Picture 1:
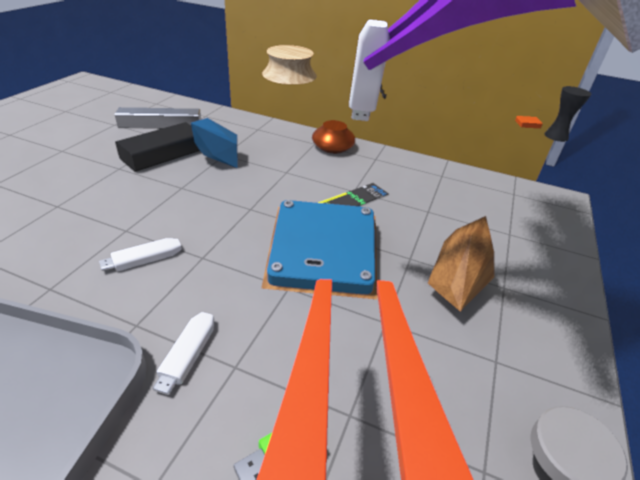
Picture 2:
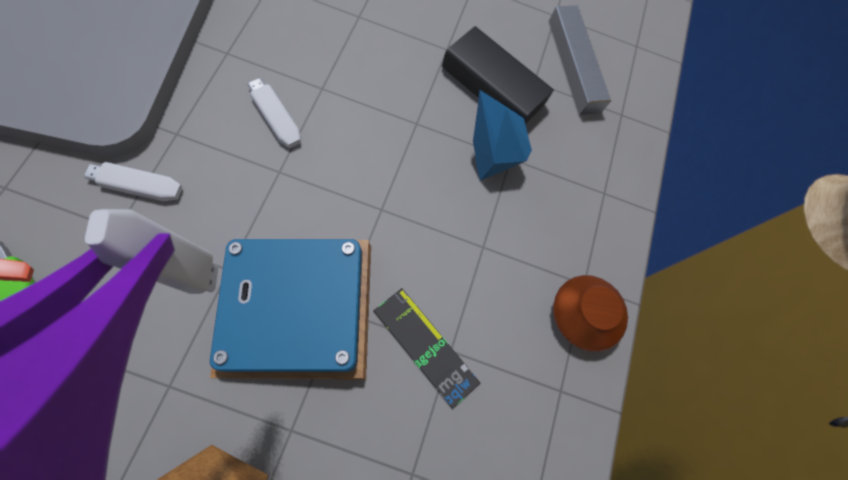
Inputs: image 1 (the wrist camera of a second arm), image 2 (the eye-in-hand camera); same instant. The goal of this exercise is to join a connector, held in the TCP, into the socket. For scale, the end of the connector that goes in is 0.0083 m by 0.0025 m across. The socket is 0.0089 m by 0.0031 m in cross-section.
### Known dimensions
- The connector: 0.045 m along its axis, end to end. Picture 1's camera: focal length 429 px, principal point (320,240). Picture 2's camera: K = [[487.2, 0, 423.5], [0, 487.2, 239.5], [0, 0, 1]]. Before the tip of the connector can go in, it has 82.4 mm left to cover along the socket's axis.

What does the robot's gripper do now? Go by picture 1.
Swing the connector's rear end 7° away from the camera, pivoting on its tip. Shift the connector 15.7 mm left and 21.6 mm towards the camera. Then push it straight in.
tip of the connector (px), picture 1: (360,118)
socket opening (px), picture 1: (314,262)
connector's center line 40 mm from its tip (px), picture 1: (374,36)
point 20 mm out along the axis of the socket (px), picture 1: (315,238)
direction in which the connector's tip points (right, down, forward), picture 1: [-0.07, 0.59, 0.81]
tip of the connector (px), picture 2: (213,278)
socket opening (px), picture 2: (245,291)
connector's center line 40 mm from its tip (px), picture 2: (115,234)
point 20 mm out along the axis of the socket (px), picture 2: (228,280)
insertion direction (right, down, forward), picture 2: [0.00, 0.34, 0.94]
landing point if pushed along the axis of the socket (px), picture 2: (287,326)
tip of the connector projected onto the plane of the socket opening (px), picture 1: (343,238)

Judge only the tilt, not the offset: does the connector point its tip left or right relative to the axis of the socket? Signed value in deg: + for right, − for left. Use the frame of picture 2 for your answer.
7

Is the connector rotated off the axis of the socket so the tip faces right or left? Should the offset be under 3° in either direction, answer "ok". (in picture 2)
right
